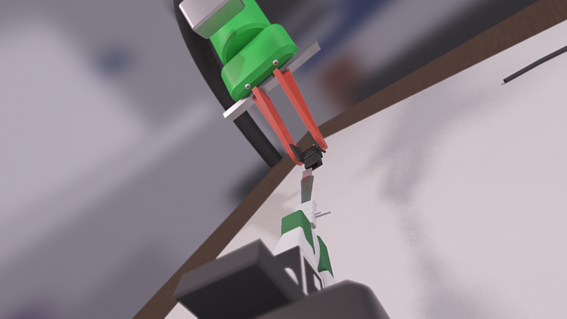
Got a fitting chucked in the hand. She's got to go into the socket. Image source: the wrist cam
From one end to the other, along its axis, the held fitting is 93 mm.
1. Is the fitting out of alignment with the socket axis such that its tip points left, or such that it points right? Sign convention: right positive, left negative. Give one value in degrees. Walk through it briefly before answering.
Tip at (307, 170)
50 mm back along its center line: (305, 213)
If it were straight, that would be at (312, 212)
The difference has a component of 7.5 px left
At about 1.8 px/mm, that's 7.5 / 1.8 = 4.2 mm
Its rear end leans asin(4.2 / 50) = 5° that way, so its tip points right
=> 5
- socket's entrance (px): (313, 166)
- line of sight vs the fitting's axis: 29°
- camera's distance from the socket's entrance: 17.6 cm
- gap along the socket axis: 3.7 mm
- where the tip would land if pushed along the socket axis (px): (307, 167)
